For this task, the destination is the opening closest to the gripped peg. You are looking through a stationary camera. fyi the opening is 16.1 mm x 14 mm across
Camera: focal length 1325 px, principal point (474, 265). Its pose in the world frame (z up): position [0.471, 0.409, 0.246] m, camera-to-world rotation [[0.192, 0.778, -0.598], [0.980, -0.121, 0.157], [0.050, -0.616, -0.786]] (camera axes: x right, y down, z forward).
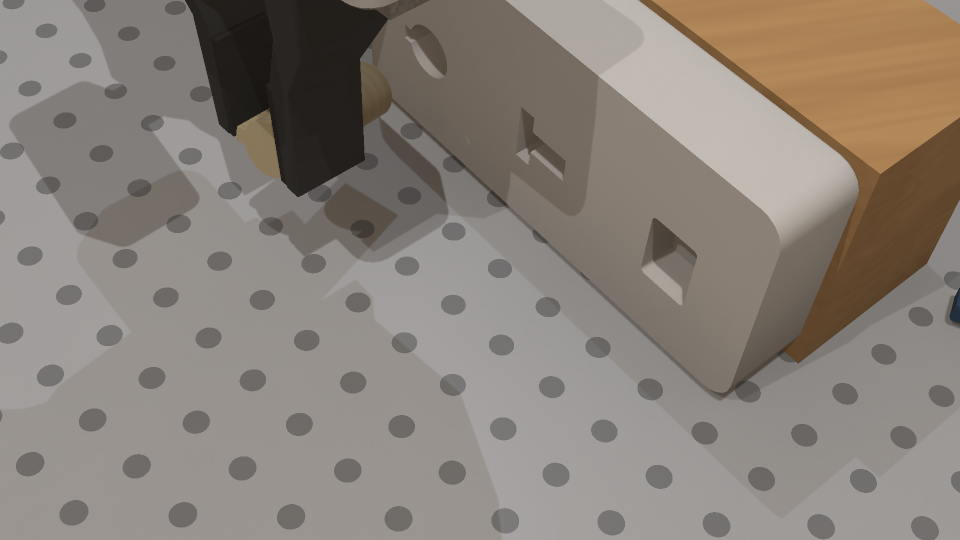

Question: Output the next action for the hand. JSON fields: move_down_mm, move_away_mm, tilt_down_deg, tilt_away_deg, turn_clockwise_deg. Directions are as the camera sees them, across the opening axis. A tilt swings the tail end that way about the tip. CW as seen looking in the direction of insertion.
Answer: {"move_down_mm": -1.2, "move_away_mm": 0.2, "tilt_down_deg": -2, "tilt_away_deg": 19, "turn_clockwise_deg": 6}

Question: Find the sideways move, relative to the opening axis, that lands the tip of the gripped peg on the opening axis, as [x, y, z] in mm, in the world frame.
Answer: [-0.9, -0.5, 0.6]

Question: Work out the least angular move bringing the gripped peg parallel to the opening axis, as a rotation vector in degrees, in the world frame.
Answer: [12, 7, -14]

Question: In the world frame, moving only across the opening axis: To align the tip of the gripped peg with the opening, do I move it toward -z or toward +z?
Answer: +z

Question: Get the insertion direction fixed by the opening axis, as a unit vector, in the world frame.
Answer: [-0.48, 0.88, 0.00]

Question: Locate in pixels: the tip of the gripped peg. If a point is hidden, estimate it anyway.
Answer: (369, 89)

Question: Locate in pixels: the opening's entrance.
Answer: (428, 51)

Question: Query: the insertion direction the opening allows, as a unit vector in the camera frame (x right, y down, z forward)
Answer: [0.76, -0.48, 0.43]

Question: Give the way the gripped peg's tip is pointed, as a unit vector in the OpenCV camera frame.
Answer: [0.56, -0.46, 0.69]

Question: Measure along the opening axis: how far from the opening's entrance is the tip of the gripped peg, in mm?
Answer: 18.4 mm

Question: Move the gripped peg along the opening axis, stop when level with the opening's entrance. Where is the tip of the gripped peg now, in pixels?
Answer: (431, 56)

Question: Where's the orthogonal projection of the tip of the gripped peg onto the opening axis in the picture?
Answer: (366, 84)
